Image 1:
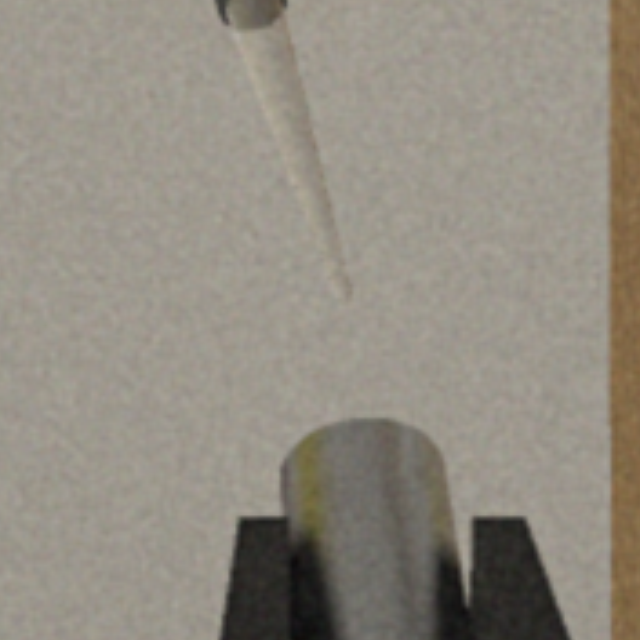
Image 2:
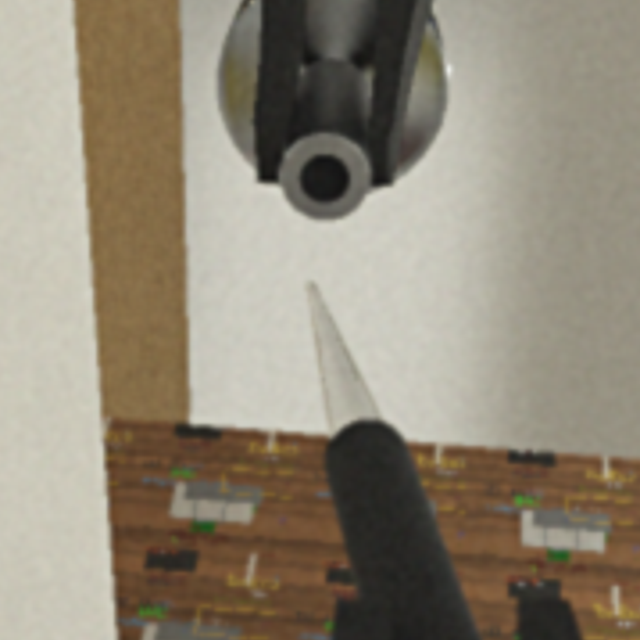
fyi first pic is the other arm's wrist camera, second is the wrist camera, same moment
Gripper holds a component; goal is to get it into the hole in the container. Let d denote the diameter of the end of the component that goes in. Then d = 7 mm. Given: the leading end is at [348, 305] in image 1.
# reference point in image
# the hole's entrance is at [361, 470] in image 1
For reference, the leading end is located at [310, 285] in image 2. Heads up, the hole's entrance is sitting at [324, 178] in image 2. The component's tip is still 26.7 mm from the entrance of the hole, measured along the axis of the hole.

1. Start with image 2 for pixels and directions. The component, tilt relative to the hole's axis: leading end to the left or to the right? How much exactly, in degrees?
8° left
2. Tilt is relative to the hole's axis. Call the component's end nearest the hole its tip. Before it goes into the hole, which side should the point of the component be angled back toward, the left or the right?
It should be angled back toward the right.
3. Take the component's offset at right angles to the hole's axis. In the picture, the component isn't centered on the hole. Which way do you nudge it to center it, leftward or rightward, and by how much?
Rightward, 1 mm
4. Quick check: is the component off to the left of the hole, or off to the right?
It's off to the left.
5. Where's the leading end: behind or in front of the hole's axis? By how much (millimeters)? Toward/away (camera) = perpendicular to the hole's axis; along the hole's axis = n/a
7 mm behind
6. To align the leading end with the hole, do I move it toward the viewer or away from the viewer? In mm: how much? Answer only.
7 mm toward
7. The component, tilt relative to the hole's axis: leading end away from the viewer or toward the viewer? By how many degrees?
1° away
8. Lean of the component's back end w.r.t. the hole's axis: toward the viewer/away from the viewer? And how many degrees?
1° toward
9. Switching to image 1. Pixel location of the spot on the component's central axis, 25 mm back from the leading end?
[298, 148]
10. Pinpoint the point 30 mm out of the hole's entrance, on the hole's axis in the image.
[334, 229]
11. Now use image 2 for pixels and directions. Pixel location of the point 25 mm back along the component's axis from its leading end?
[332, 353]
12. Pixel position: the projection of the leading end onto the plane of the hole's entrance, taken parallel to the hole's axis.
[316, 224]
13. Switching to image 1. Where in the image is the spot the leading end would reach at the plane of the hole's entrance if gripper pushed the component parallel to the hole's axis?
[374, 526]
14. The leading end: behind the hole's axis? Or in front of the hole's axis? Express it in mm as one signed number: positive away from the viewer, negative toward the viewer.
7
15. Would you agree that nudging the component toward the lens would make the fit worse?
No
